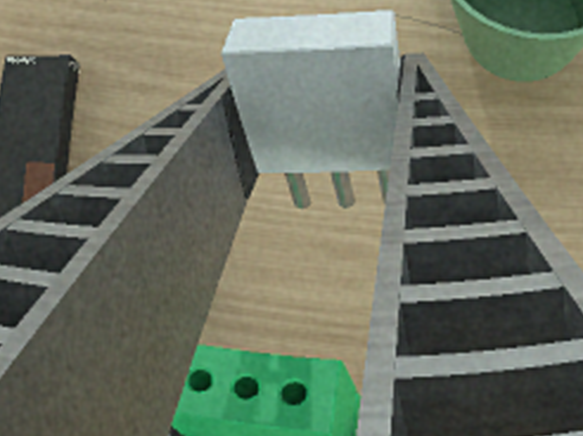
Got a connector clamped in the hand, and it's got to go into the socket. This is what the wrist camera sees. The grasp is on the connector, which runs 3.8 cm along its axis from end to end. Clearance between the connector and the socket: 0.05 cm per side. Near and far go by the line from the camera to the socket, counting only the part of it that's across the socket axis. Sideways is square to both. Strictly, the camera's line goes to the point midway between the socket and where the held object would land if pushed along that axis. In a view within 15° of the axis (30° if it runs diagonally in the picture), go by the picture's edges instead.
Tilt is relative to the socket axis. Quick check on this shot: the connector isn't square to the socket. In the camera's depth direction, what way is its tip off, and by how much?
Toward the camera, 3°
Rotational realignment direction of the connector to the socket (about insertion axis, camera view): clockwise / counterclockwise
clockwise
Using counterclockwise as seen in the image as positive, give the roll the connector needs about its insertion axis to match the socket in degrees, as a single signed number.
-5
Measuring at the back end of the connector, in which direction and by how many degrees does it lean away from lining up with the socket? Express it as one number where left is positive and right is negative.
-3°
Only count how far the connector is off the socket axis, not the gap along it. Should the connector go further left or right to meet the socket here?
left
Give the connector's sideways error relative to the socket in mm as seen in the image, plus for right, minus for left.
+29.8 mm
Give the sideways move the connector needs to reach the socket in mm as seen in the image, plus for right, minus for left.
-29.8 mm
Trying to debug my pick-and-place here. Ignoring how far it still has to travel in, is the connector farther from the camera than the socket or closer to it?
Farther
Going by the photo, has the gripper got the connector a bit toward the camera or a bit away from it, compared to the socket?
A bit away from the camera, 22.8 mm.
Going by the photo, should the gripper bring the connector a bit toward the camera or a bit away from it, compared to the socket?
A bit toward the camera, 22.8 mm.
